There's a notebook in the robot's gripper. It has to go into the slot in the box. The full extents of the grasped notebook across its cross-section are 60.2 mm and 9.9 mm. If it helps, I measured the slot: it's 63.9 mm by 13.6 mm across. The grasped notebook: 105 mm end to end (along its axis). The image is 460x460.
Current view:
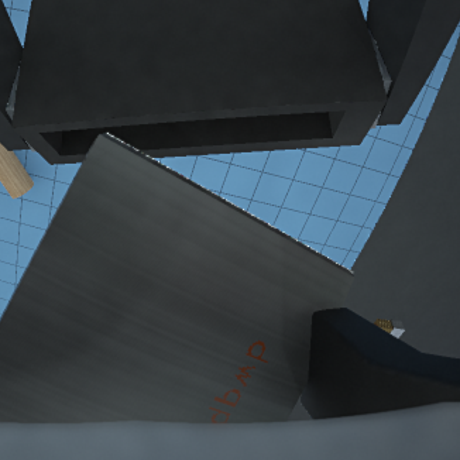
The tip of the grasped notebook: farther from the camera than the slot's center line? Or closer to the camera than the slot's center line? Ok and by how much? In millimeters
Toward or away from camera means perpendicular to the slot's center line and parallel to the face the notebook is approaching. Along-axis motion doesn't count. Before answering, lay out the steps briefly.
Tip at [234, 209], slot at [191, 134]
Gap along the axis ≈ 17.3 mm
Pushed straight in, it lands at [229, 129]
Its miss has a component of 3.1 px closer to the camera
Scale that way ≈ 1.97 px/mm
Offset = 3.1 / 1.97 = 1.6 mm
Answer: 1.6 mm closer

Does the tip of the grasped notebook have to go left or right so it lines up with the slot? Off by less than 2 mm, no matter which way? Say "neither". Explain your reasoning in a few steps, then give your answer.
Tip at [234, 209], slot at [191, 134]
Gap along the axis ≈ 17.3 mm
Pushed straight in, it lands at [229, 129]
Its miss has a component of 38.1 px right
Scale that way ≈ 4.74 px/mm
Offset = 38.1 / 4.74 = 8.0 mm
Answer: left

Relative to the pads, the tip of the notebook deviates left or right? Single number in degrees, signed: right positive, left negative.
27

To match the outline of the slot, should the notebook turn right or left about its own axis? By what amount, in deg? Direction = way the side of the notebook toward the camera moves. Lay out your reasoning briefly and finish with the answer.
Across its tip, its midline runs from [101, 135] to [340, 269]
Matched to the slot, that would run from [105, 153] to [371, 269]
So it's rolled about 27° right
Answer: 27 deg left

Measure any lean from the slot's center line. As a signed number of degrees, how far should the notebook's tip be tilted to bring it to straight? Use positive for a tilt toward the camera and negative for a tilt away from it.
-3°

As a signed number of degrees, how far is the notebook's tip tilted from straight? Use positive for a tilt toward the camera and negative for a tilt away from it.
+3°

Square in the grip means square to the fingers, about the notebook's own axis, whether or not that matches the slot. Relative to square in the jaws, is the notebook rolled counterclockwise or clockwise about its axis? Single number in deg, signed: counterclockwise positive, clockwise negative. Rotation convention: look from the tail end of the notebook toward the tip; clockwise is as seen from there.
-14

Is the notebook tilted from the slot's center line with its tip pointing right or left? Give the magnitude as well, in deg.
27 deg right

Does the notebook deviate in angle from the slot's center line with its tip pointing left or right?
right
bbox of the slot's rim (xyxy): [38, 110, 345, 156]
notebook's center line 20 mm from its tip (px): [189, 303]
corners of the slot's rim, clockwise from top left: [38, 132], [345, 110], [332, 138], [60, 156]
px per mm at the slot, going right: 4.7
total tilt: 27 deg
